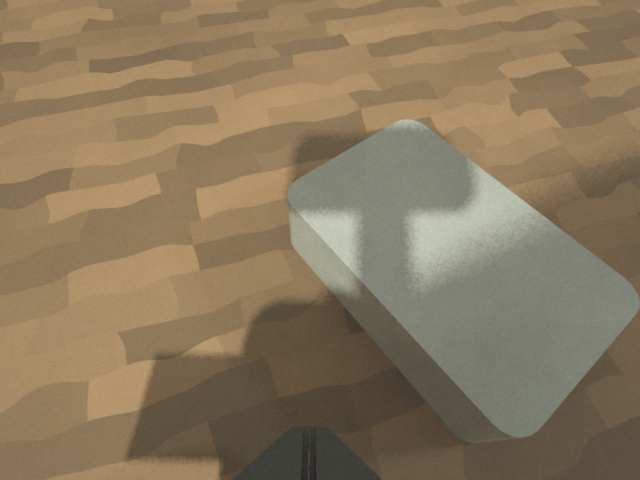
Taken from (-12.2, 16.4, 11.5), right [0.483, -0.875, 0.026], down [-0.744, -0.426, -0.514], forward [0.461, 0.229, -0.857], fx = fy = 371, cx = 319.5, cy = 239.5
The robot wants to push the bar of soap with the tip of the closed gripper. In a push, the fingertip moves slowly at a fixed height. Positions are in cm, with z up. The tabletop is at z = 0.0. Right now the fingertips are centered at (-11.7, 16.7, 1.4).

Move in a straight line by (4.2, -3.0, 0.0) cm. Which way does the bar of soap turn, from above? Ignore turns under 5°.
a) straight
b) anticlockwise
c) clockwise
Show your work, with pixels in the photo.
The push goes from (309, 438) to (481, 348).
In the photo, it goes mostly right.
The center of mass is at (437, 261).
The push's line passes below the center of mass.
Pushing right, below the center of mass, turns it counterclockwise.
Answer: b
